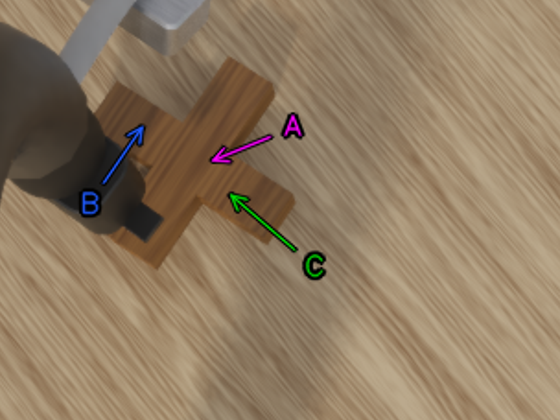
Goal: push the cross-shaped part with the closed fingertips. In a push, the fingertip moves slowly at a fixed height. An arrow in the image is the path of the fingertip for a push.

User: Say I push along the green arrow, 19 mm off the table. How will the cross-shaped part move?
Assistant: It slides along with almost no turn.
